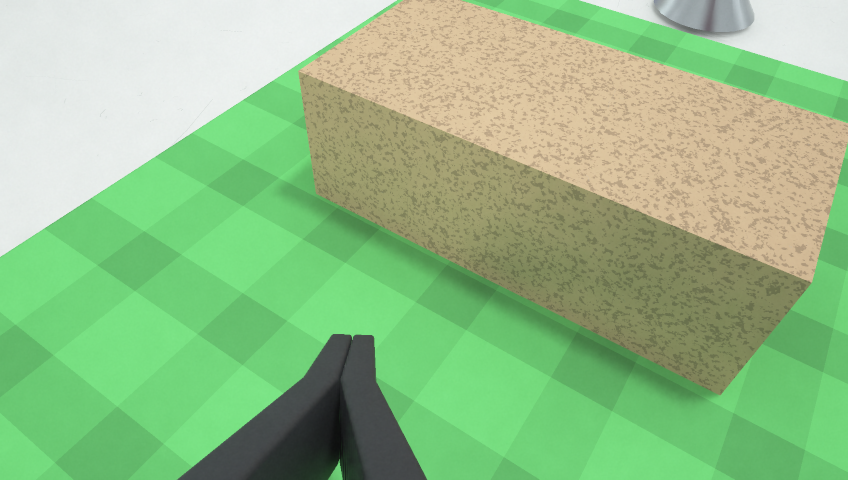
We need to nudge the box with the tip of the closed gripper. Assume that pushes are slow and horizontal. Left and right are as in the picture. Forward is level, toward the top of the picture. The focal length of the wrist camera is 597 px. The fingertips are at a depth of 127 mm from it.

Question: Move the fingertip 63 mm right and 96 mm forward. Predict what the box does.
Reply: It slides along with almost no turn.

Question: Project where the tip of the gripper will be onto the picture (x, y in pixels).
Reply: (571, 112)
